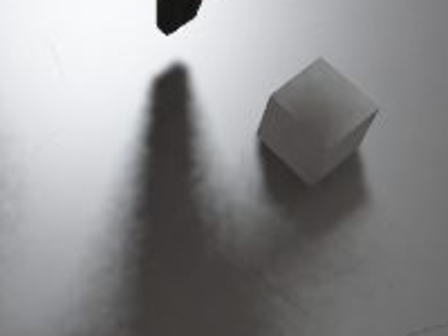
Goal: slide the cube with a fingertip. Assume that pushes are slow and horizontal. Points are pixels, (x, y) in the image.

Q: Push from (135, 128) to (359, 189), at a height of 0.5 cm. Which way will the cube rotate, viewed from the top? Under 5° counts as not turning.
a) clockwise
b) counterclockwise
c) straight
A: b
